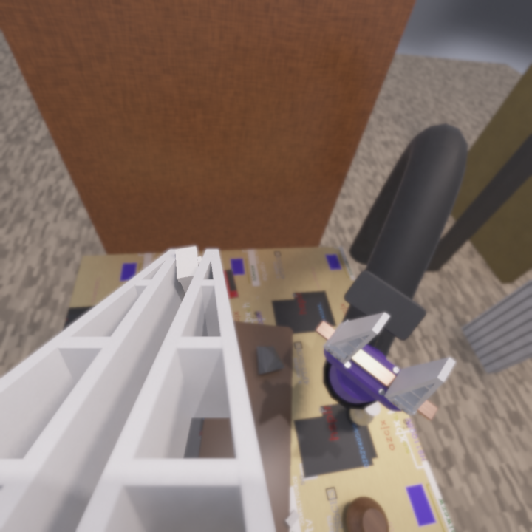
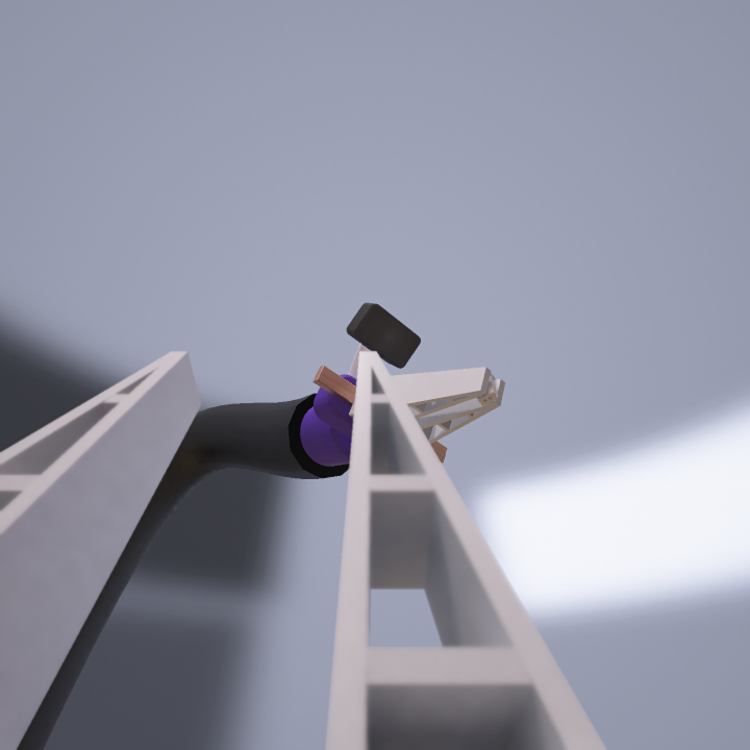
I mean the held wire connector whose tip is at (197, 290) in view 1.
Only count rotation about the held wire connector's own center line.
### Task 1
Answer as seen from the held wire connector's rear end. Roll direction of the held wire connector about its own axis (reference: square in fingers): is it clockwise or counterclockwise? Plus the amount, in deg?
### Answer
counterclockwise, 13 degrees
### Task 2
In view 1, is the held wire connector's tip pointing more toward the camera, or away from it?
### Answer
away
